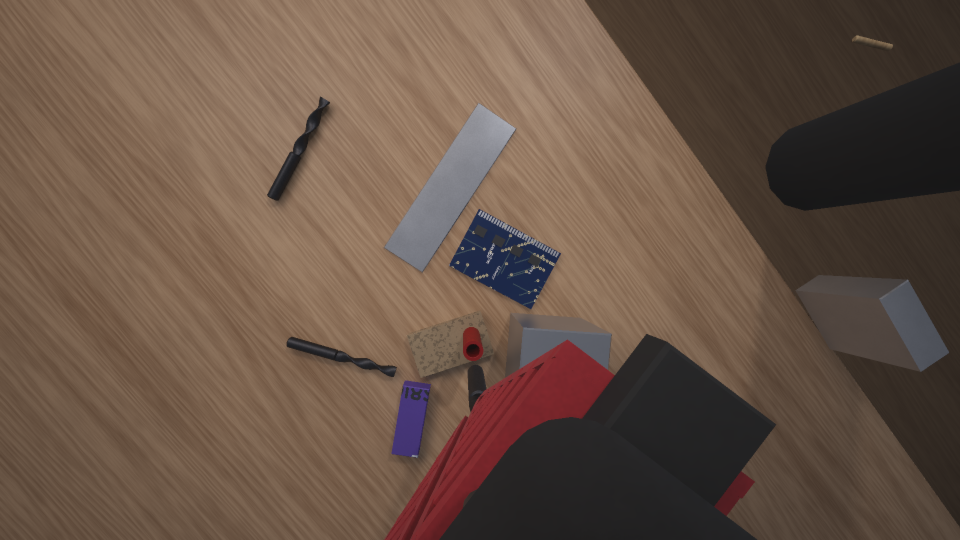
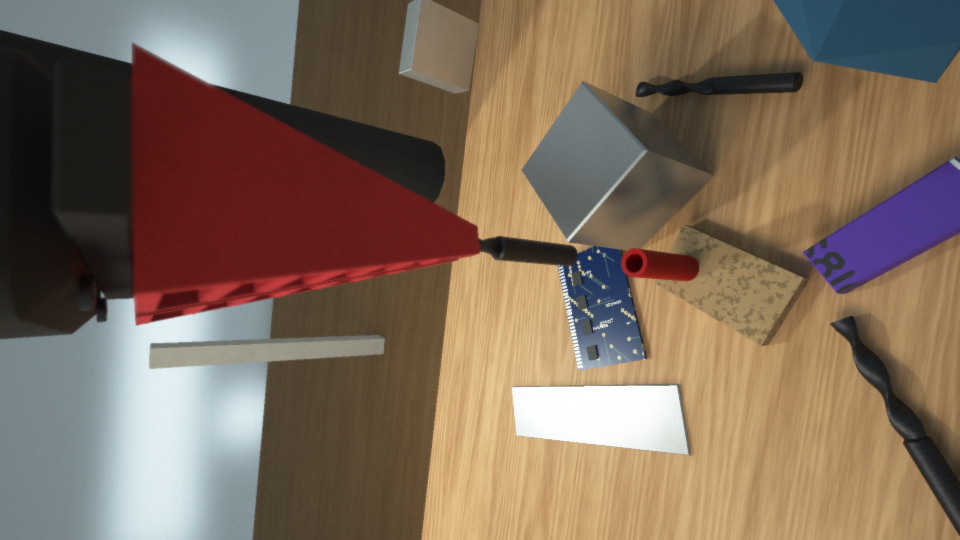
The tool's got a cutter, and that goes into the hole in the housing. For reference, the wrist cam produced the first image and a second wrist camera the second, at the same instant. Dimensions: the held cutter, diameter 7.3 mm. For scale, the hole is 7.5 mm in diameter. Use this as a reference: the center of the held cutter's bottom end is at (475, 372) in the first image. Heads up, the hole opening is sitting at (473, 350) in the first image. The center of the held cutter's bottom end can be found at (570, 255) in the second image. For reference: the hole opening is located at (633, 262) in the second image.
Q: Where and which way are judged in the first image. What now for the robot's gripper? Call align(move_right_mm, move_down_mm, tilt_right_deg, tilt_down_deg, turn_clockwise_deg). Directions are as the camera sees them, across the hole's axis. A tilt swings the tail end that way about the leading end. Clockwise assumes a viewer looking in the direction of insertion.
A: align(0.0, 0.0, 0, 0, 0)

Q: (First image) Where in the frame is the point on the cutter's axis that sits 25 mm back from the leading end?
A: (477, 392)

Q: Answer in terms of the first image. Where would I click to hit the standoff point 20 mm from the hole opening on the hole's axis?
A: (474, 361)

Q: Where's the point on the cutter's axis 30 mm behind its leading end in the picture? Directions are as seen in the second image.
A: (503, 248)

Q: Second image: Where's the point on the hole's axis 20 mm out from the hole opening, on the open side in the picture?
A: (601, 259)

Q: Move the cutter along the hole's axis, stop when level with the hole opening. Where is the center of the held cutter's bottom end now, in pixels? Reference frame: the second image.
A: (633, 262)

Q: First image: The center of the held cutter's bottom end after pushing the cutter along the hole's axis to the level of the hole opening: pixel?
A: (473, 351)
